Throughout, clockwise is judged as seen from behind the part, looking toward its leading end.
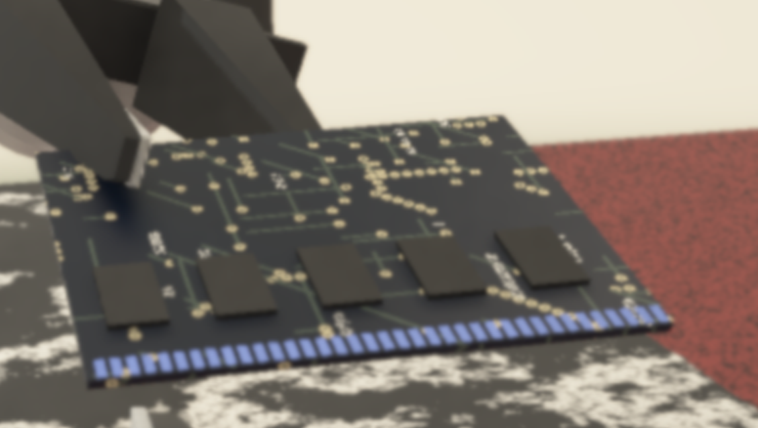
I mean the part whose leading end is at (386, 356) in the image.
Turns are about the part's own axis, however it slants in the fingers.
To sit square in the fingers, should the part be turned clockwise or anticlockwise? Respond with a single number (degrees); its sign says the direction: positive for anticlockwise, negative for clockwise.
18
